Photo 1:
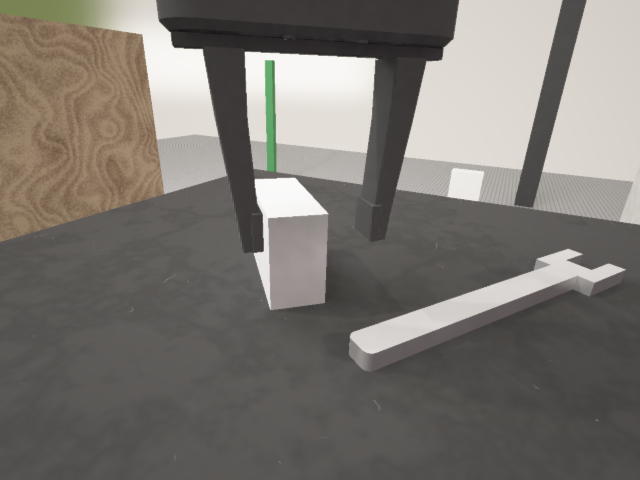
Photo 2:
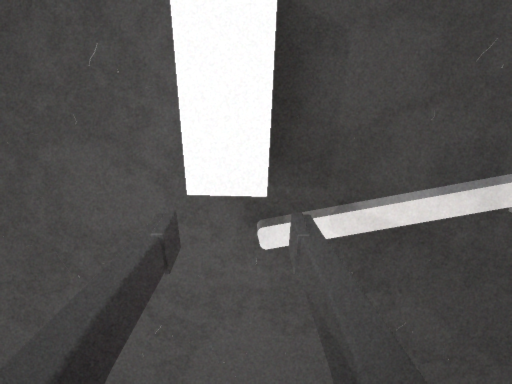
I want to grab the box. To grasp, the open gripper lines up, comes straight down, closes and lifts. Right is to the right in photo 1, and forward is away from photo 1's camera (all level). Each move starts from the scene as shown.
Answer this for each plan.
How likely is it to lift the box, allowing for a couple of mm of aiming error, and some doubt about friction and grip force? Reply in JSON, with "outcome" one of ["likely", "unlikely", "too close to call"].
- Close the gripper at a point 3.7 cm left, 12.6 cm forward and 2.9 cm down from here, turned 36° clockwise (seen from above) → {"outcome": "unlikely"}
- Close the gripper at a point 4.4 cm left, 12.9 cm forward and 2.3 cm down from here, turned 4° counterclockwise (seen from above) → {"outcome": "too close to call"}
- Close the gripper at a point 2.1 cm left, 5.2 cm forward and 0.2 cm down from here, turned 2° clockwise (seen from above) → {"outcome": "likely"}
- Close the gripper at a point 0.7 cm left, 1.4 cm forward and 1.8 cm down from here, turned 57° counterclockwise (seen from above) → {"outcome": "unlikely"}
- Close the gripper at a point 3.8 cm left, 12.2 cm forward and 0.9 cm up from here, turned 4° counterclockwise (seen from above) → {"outcome": "unlikely"}
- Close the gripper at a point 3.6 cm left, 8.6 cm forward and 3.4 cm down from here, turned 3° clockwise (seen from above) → {"outcome": "likely"}
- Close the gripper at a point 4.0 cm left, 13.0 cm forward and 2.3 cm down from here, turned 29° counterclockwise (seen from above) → {"outcome": "unlikely"}
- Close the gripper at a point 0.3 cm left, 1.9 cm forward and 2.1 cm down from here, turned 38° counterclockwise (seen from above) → {"outcome": "unlikely"}
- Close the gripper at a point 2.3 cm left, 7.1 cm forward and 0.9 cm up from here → {"outcome": "unlikely"}
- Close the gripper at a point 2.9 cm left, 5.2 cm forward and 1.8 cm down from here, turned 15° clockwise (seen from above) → {"outcome": "unlikely"}
